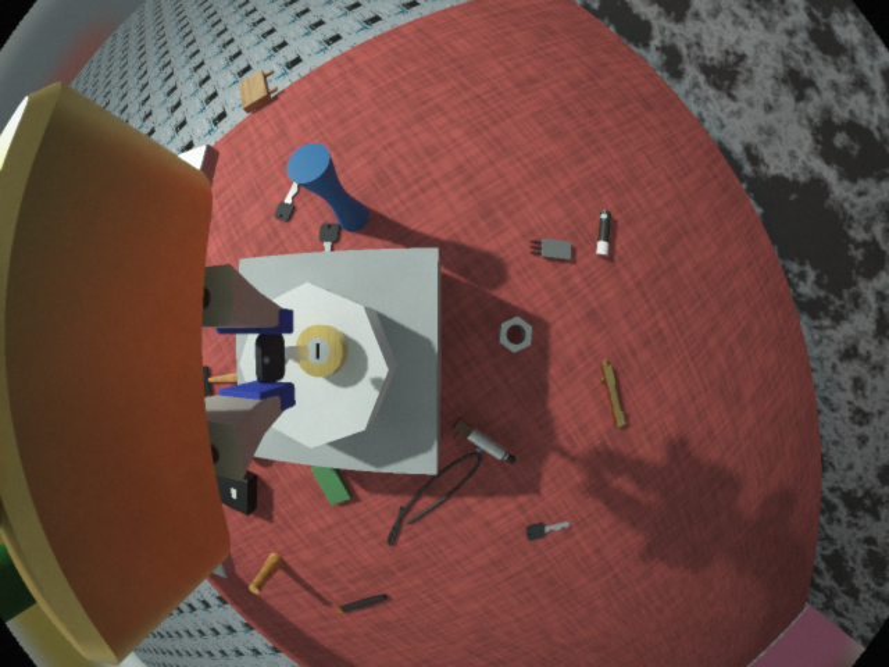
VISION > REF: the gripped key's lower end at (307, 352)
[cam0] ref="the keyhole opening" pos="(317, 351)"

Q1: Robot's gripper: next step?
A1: It's lined up and straight, so push it straight in.
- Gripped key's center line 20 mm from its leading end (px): (288, 355)
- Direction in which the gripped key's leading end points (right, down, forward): [0.02, 0.00, 1.00]
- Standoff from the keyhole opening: 13 mm
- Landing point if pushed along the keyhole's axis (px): (317, 351)
